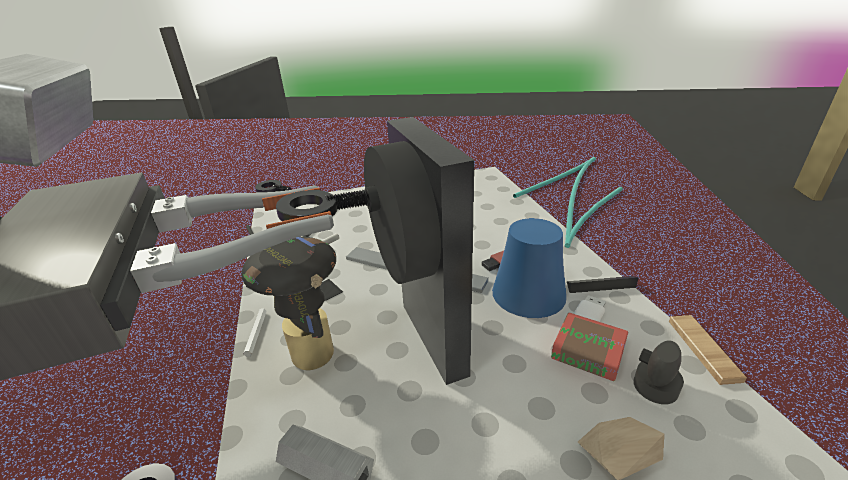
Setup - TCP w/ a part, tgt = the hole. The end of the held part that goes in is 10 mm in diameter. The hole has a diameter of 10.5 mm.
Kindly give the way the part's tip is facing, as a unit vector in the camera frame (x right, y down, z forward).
[0.94, -0.18, 0.30]
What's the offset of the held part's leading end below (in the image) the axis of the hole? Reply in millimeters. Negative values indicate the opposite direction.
-1.5
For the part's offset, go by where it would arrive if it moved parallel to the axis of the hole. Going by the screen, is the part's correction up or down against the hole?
The correction is down on the screen.
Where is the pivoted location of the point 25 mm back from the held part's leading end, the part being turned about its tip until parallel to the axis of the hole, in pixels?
(323, 206)
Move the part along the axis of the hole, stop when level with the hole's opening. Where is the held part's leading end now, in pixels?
(368, 197)
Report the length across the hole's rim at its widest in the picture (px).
18
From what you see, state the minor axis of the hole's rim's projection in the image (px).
3
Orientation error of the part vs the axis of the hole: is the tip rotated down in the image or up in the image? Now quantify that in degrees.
2.8° down
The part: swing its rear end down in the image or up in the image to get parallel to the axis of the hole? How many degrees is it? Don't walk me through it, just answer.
2.8° down
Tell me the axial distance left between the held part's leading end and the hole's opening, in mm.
1.4
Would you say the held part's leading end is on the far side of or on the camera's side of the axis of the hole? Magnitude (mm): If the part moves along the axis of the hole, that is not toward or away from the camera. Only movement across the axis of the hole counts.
Can't tell exactly from this view: somewhere between 16.0 mm to the camera's side and 2.0 mm to the camera's side. I'd look again from closer, or from another side.
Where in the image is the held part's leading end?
(366, 197)
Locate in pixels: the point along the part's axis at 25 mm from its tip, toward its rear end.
(323, 204)
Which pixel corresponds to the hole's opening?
(367, 199)
